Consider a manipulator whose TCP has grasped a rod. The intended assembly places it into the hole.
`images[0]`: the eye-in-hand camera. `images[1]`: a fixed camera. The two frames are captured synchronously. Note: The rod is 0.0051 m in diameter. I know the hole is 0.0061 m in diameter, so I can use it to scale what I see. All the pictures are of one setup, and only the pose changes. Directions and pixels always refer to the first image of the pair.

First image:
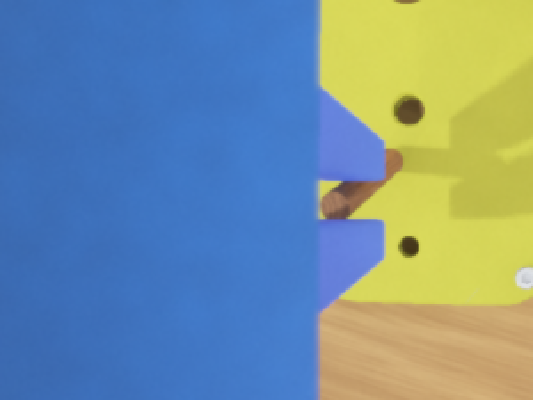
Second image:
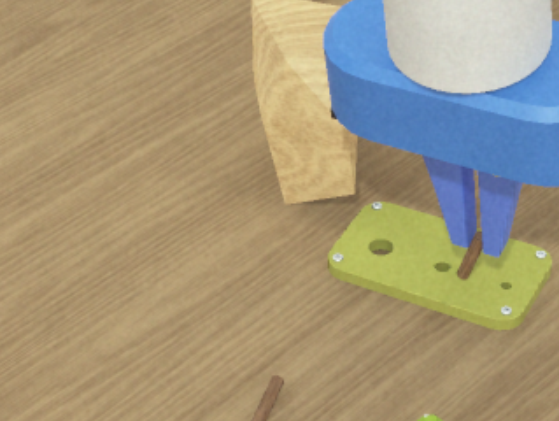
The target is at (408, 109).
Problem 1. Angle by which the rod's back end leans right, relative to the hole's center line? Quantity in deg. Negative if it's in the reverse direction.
-10
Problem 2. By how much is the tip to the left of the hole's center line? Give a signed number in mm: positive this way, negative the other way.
3.3
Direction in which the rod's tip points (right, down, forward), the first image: [0.37, -0.31, 0.88]

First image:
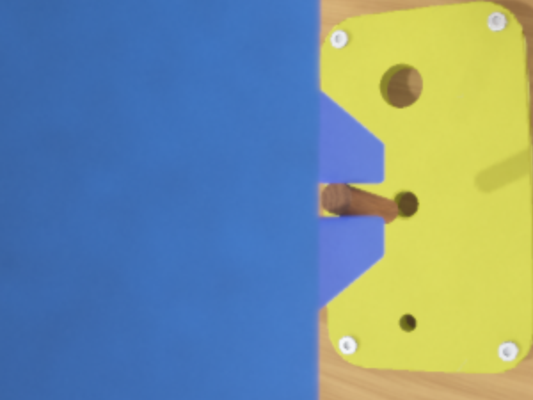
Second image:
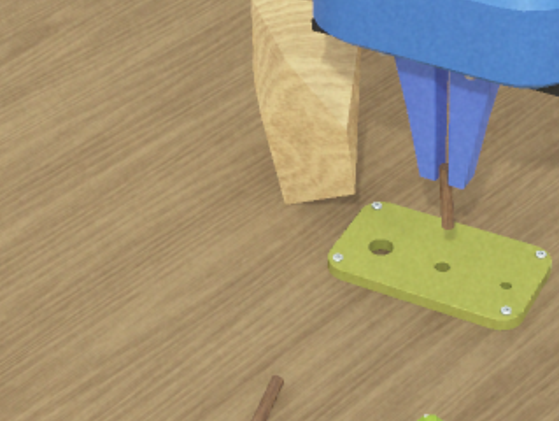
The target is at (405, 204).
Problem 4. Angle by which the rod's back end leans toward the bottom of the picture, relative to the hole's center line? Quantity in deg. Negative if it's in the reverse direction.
-5
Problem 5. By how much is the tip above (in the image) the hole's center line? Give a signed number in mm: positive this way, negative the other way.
-1.3
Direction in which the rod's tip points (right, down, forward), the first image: [0.33, 0.09, 0.94]

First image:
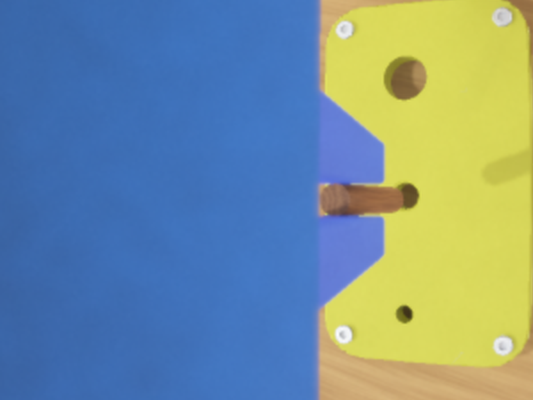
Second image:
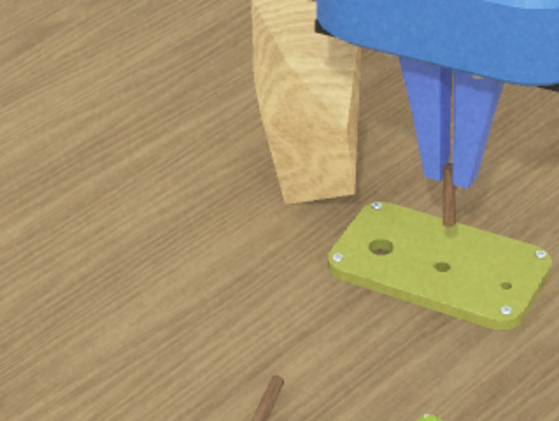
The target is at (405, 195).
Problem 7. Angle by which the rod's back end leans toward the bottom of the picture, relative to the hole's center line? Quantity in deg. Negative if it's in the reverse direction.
0
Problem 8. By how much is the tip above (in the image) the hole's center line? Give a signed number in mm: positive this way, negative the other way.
-0.9
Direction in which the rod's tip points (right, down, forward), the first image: [0.38, 0.01, 0.93]

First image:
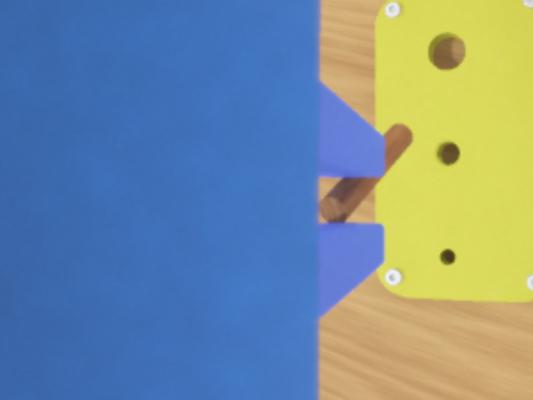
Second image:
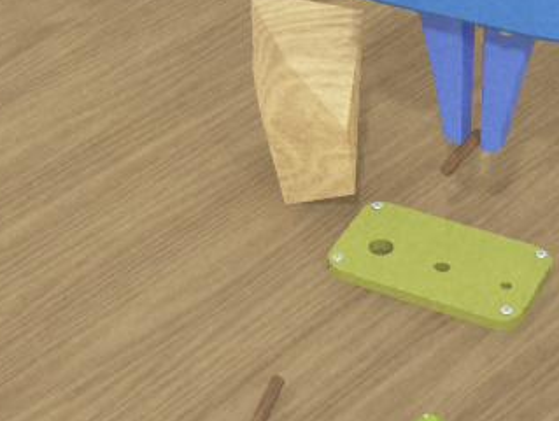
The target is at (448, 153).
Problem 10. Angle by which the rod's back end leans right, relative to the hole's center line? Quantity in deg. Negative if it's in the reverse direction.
-8
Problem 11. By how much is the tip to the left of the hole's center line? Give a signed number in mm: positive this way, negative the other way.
-1.8
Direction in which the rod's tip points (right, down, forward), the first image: [0.45, -0.50, 0.74]

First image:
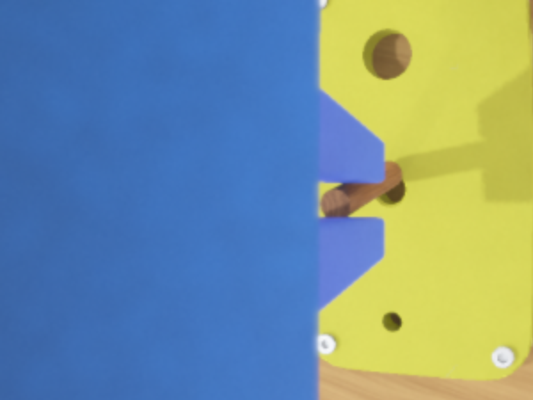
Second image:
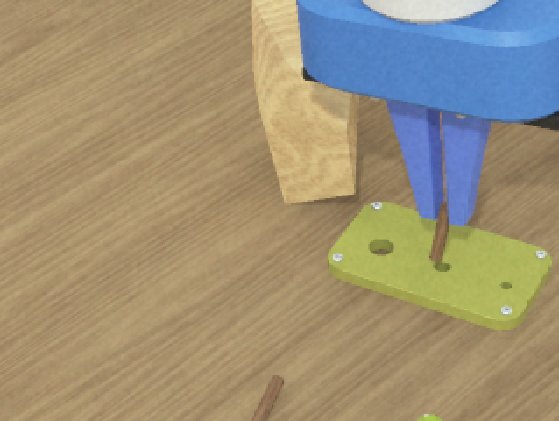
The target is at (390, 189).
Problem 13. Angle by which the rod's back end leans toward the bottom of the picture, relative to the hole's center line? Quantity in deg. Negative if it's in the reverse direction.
8
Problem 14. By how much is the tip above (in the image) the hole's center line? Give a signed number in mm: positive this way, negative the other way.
3.0
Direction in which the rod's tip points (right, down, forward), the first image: [0.36, -0.21, 0.91]

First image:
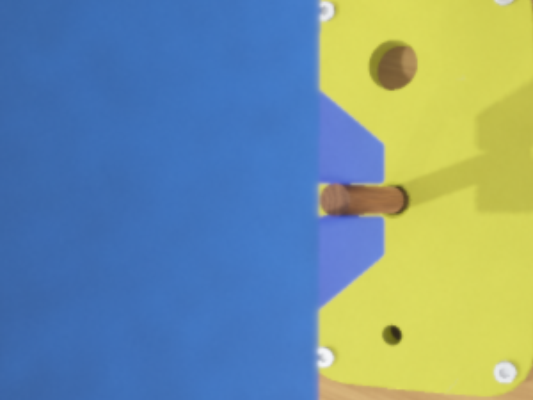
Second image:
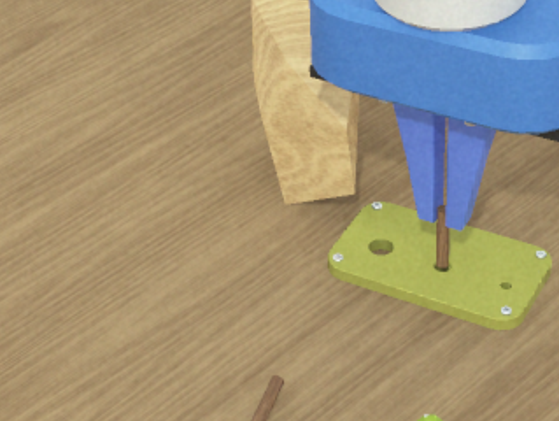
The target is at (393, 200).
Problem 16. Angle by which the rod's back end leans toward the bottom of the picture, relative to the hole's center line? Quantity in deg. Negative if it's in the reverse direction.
0
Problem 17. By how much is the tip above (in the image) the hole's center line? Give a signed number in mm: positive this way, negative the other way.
0.0
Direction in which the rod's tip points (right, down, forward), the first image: [0.38, 0.01, 0.93]
